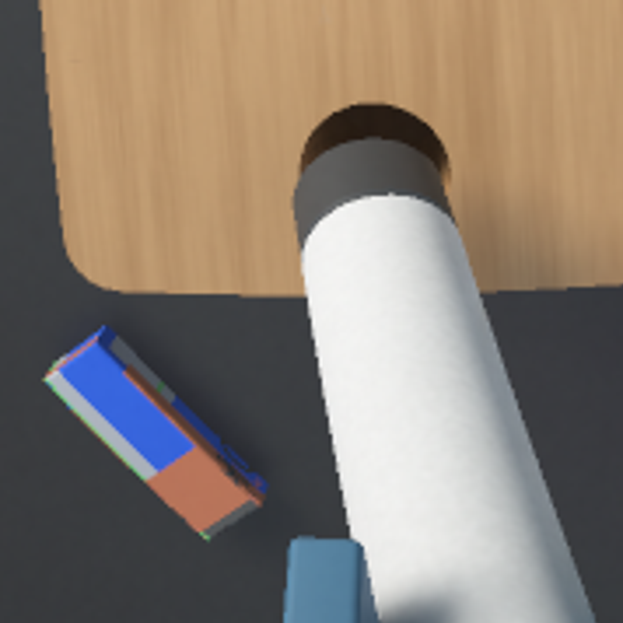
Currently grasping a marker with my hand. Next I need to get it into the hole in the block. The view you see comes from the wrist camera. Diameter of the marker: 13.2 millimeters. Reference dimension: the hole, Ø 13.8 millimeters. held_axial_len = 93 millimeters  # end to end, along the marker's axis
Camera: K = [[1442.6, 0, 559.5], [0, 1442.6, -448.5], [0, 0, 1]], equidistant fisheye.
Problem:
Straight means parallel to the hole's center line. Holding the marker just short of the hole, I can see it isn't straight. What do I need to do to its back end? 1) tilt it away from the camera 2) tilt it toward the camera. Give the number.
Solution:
2
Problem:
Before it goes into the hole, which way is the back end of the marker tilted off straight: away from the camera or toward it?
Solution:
The back end is tilted 14° away from the camera.
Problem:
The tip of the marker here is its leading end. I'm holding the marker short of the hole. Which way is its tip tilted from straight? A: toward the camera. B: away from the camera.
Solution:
A
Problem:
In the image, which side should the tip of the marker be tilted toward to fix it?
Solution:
Right
